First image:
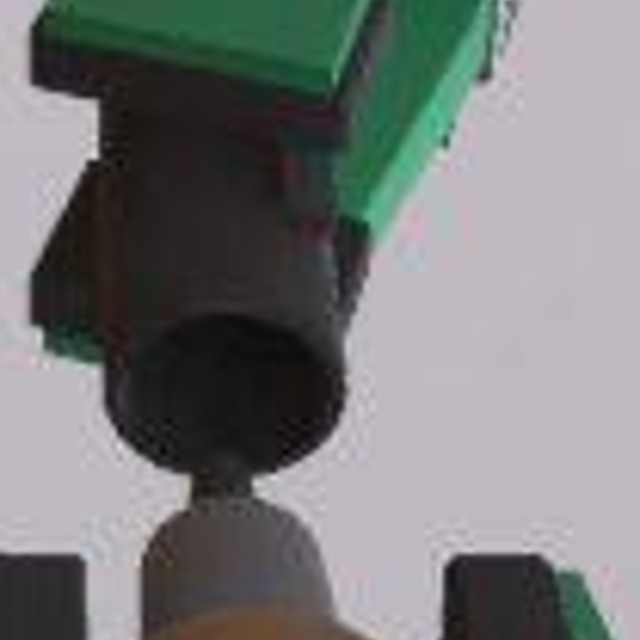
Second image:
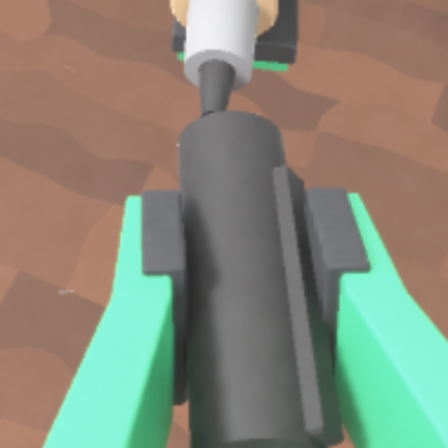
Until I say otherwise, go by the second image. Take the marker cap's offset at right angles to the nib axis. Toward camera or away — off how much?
1 mm toward the camera.
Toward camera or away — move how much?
1 mm away from the camera.
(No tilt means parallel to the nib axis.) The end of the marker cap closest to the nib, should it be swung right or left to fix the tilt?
It should be swung right.
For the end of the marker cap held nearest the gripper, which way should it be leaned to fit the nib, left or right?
left
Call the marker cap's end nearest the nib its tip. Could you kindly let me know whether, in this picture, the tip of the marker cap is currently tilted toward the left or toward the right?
The tip is tilted toward the left.
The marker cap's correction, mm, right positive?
-3 mm
